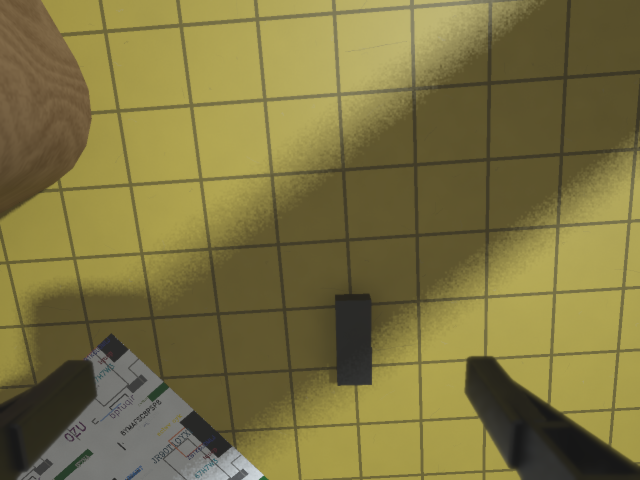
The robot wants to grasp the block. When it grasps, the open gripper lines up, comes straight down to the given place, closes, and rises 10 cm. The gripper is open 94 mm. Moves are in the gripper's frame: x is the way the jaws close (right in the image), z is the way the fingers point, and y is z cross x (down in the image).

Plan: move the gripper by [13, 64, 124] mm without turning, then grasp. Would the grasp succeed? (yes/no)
no

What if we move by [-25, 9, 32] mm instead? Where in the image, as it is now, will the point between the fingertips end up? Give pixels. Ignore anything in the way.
[214, 349]

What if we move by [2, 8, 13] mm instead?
[293, 378]
